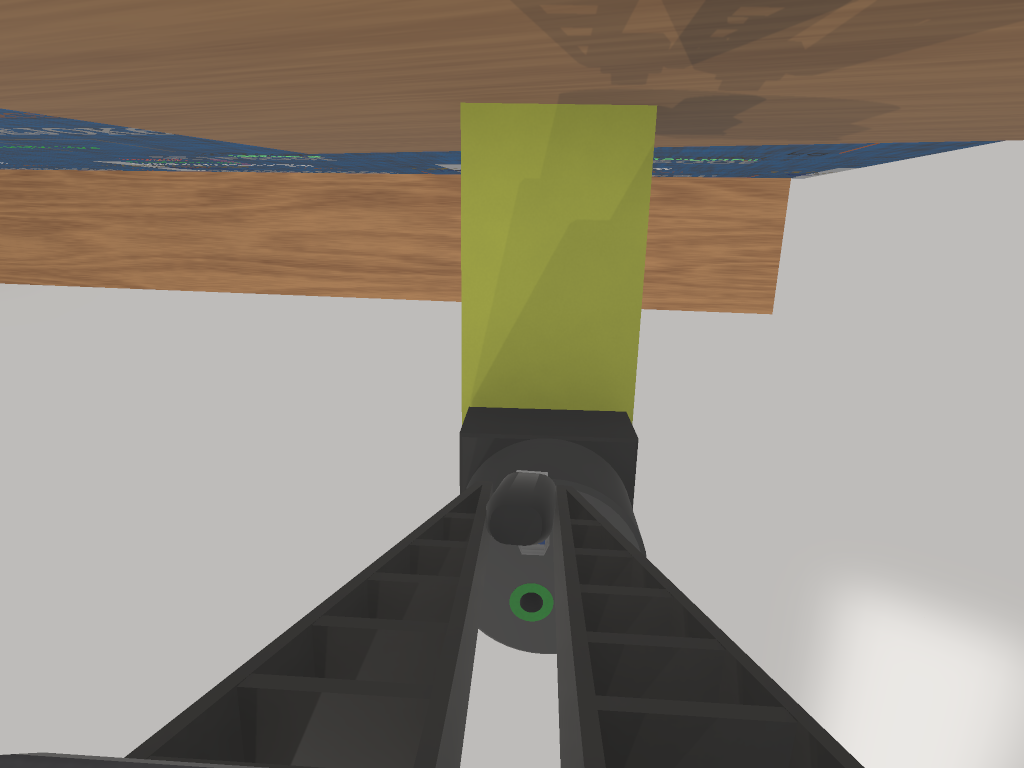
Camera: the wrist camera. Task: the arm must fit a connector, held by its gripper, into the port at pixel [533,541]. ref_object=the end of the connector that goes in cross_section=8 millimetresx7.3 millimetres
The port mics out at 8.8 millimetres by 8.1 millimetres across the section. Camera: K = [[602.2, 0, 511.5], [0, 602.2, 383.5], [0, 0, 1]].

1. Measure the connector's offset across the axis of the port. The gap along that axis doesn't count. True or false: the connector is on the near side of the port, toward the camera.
True
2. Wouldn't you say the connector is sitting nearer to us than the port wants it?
Yes
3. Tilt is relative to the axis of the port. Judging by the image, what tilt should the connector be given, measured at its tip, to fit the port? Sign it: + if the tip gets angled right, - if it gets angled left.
-4°
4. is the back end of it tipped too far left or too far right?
left
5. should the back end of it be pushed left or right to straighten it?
right
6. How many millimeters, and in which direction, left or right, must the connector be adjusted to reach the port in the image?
0.7 mm, right
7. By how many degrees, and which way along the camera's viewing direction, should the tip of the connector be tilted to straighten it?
15° toward the camera
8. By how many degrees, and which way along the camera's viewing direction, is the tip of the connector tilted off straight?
15° away from the camera
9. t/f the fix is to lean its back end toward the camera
false
